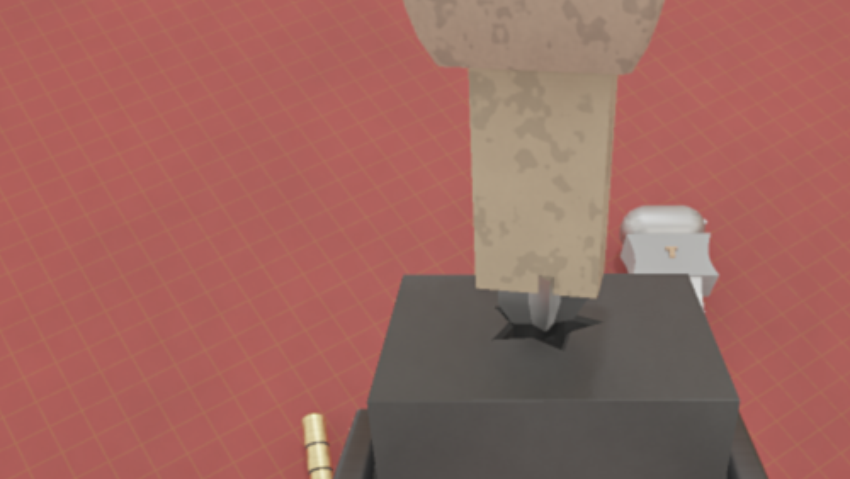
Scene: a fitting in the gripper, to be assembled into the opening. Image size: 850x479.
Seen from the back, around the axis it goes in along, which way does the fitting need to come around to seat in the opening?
Counterclockwise

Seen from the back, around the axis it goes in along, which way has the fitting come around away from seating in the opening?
Clockwise

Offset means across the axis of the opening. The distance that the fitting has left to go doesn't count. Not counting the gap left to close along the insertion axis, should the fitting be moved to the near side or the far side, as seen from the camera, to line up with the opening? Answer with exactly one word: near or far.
far

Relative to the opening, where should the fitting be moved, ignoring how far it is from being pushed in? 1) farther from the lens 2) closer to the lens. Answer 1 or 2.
1

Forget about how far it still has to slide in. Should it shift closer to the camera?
No
